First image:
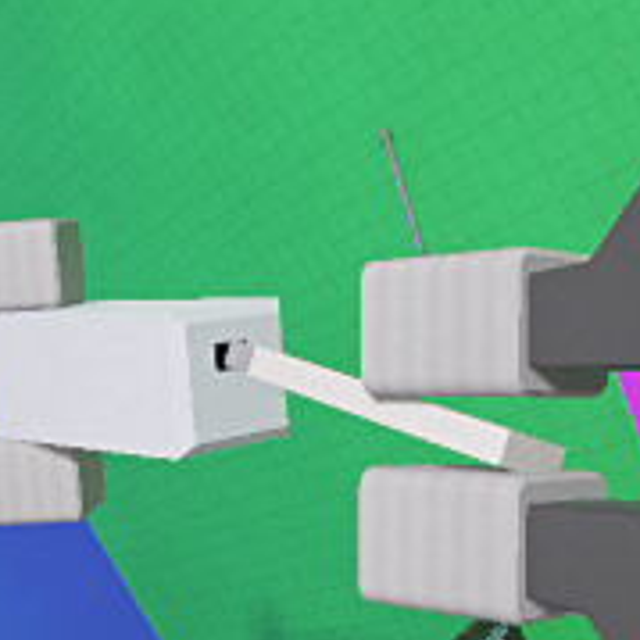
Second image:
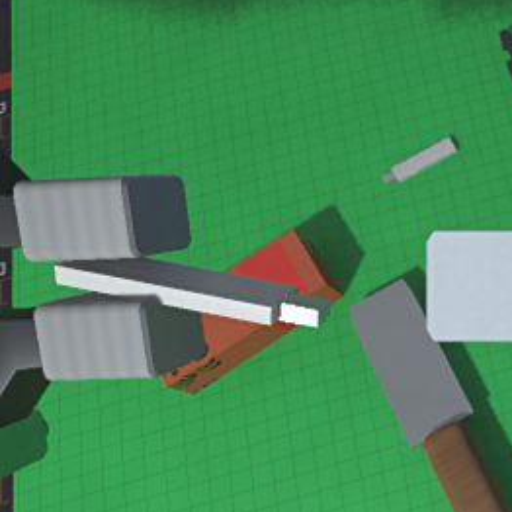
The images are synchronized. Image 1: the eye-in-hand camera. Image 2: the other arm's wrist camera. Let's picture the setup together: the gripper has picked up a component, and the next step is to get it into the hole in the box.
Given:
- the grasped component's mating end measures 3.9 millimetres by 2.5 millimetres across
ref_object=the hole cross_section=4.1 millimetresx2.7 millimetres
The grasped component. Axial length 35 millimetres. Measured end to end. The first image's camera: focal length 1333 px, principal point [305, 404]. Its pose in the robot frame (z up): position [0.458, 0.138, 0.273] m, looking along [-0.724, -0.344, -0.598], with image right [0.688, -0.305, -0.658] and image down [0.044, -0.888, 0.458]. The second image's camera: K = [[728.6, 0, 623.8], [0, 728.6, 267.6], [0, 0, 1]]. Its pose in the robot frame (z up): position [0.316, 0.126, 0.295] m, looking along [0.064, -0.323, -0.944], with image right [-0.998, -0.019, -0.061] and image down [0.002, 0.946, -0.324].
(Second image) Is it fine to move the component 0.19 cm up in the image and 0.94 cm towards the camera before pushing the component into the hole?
No. That move goes the wrong way. Tilt the component's rear end 11 degrees down in the image and 3 degrees away from the camera, pivoting on its tip. Turn it 20 degrees counterclockwise, as seen from its rear end. Move the component 0.19 cm up in the image and 0.94 cm away from the camera. Then slide it straight in.
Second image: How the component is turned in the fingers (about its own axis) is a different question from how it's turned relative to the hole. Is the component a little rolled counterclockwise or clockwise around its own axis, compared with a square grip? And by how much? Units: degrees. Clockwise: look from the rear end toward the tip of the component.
Can't tell exactly from this view: somewhere between 19 degrees clockwise and 11 degrees counterclockwise. I'd look again from closer, or from another side.
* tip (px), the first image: [243, 356]
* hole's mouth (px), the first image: [231, 355]
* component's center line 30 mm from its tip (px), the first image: [481, 439]
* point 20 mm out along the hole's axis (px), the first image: [366, 359]
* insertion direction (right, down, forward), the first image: [-0.68, -0.05, 0.73]
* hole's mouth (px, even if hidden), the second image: [439, 300]
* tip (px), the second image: [324, 313]
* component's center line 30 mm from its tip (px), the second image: [113, 272]
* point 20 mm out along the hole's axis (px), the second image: [310, 300]
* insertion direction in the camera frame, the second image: [1.00, 0.00, -0.06]
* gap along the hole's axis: 1.33 cm
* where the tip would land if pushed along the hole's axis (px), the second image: [418, 313]
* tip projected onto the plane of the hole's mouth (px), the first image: [158, 353]
